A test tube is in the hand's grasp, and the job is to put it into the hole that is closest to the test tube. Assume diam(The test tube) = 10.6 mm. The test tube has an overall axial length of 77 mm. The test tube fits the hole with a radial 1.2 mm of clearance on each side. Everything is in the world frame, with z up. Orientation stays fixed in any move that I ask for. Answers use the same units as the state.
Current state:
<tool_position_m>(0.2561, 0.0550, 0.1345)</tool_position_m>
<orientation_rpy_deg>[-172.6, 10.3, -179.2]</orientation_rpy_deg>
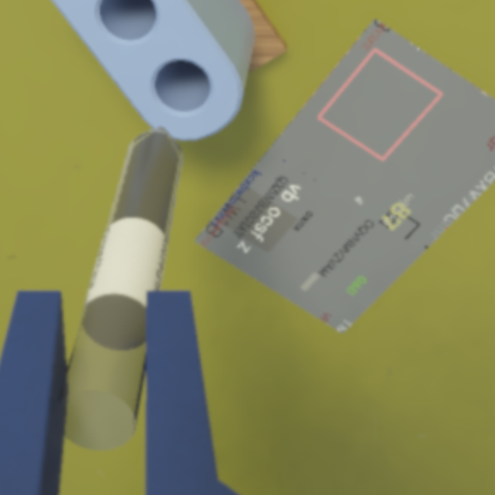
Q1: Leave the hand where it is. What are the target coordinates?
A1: (0.2561, 0.0550, 0.1345)

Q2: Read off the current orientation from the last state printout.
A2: [-172.6, 10.3, -179.2]

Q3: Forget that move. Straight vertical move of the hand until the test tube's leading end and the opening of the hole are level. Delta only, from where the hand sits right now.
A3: (0.0000, 0.0000, -0.0301)
